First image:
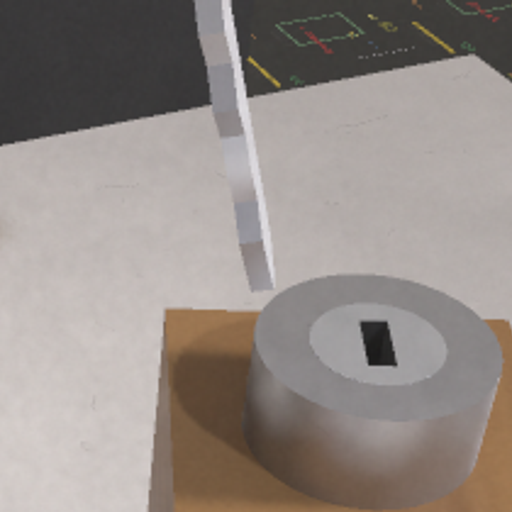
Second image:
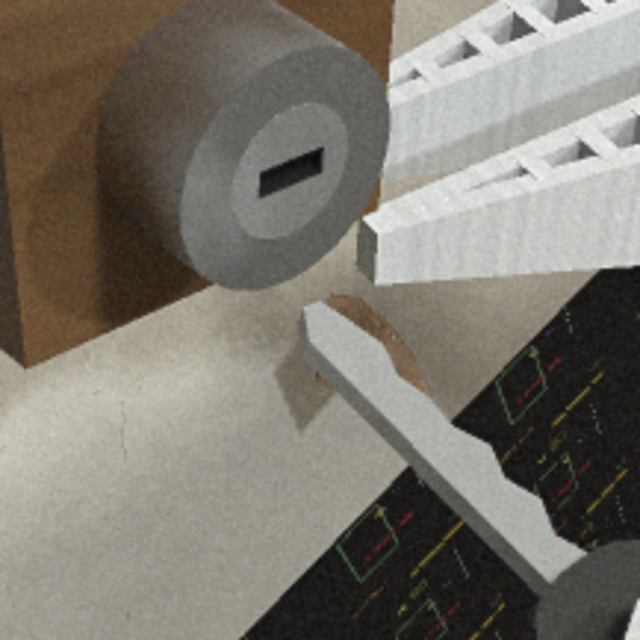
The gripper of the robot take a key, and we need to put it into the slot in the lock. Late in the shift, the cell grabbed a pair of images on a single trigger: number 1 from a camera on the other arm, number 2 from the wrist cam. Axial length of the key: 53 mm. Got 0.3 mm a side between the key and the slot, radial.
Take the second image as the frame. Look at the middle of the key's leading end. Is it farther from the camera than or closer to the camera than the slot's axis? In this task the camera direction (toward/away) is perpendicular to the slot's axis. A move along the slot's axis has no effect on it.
Farther

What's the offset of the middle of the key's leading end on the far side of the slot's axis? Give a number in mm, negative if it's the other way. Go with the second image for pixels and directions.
6.5

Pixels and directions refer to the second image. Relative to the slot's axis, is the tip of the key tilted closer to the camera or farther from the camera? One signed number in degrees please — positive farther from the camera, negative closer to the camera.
-12.0

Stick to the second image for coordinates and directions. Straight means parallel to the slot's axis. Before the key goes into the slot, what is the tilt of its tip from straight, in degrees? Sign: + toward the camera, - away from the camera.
+12.0°

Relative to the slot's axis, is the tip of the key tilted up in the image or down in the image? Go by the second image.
Up

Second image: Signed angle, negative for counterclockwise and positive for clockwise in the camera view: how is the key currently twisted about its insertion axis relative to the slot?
6.0°
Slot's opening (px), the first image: (377, 343)
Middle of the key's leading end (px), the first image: (262, 284)
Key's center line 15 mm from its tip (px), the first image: (235, 133)
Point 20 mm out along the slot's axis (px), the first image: (421, 137)
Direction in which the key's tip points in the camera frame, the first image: [0.23, 0.68, 0.70]
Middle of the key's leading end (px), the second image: (308, 312)
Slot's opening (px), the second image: (291, 172)
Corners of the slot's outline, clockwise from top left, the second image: (258, 172), (323, 145), (322, 172), (258, 199)
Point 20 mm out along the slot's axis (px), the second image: (470, 293)
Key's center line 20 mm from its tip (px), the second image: (472, 477)
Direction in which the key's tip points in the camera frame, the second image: [-0.71, -0.69, 0.14]
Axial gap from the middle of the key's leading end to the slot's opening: 4.6 mm
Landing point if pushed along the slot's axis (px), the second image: (271, 285)
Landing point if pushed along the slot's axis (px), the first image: (256, 327)

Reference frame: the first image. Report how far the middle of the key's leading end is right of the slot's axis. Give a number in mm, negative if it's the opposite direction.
-10.8

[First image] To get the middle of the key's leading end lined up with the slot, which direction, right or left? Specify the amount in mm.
10.8 mm right
